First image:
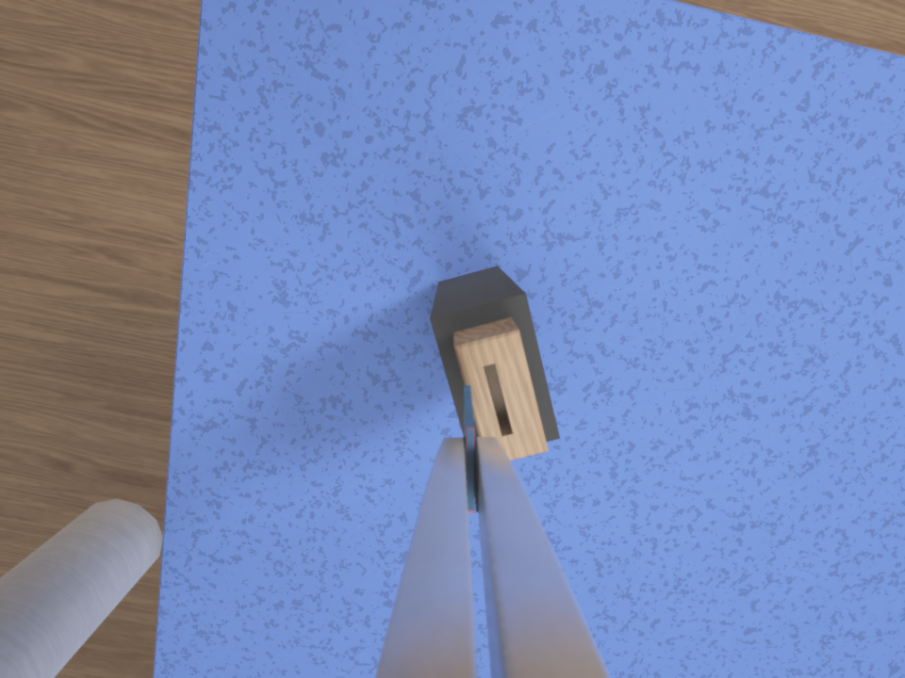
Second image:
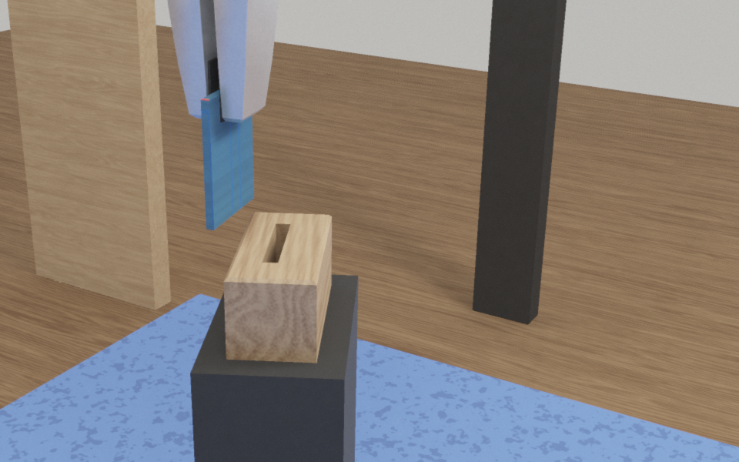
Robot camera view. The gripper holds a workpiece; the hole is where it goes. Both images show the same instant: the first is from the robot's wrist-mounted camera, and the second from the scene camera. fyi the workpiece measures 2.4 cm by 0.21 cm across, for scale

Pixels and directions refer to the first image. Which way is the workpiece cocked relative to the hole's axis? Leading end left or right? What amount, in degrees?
0 degrees
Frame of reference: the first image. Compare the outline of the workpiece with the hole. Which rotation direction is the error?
Clockwise
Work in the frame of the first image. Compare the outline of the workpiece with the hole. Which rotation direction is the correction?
Counterclockwise
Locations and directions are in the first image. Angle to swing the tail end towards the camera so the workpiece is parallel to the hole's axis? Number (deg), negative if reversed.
0
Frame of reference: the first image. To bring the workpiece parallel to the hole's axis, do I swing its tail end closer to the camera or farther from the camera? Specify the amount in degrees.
0 degrees
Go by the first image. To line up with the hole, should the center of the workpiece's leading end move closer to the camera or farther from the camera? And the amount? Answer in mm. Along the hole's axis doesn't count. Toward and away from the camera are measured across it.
2.0 mm closer
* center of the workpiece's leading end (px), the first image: (467, 420)
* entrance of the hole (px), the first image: (498, 400)
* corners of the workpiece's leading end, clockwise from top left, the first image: (463, 385), (470, 385), (470, 454), (463, 454)
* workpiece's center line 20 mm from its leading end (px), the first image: (469, 449)
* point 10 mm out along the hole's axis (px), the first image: (501, 412)
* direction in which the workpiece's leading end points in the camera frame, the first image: [0.00, -0.24, 0.97]
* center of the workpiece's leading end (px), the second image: (231, 213)
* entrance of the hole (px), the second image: (276, 242)
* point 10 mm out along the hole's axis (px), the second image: (276, 205)
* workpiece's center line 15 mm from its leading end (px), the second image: (229, 155)
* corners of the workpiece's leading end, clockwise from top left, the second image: (206, 229), (246, 197), (254, 198), (214, 230)
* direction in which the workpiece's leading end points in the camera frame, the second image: [-0.02, 0.93, 0.37]
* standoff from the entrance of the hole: 7.7 mm
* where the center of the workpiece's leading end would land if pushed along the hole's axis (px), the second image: (231, 242)
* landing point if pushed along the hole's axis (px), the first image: (466, 411)
